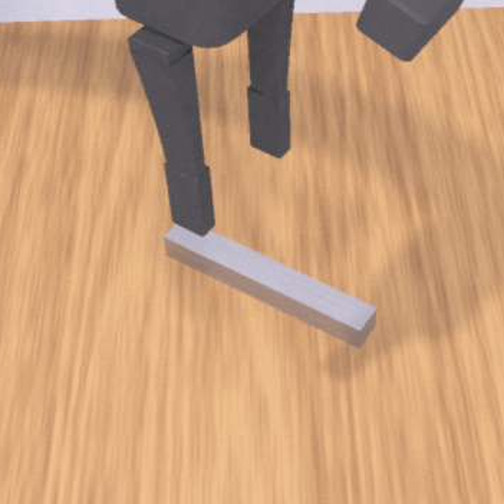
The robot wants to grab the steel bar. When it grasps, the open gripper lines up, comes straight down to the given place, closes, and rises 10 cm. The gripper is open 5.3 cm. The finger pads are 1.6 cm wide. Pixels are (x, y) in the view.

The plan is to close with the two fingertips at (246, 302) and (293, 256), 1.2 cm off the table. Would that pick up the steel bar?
Yes.
